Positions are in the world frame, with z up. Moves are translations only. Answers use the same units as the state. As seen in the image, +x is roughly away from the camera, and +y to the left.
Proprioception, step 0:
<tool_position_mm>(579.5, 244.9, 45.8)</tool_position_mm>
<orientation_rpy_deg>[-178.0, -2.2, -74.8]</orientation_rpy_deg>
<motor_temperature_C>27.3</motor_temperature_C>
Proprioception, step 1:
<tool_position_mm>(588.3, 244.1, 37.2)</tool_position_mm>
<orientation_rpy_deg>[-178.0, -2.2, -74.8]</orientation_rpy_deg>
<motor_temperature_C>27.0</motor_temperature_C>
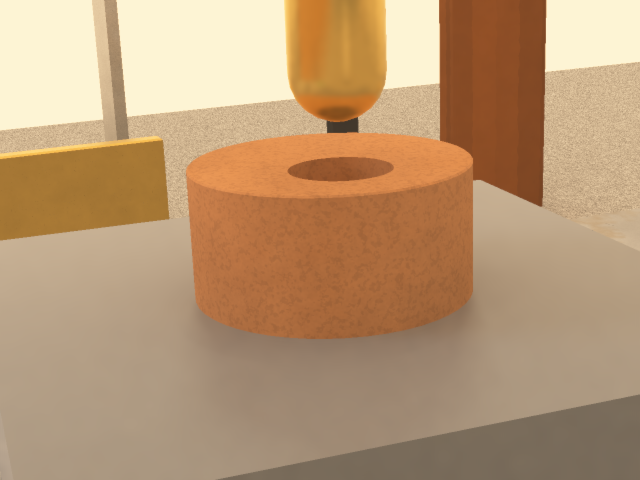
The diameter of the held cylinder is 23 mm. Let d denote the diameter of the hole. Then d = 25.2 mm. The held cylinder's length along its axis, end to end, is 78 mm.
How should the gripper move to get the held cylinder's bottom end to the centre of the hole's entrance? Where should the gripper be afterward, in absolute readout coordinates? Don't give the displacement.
(587.8, 244.0, 25.7)
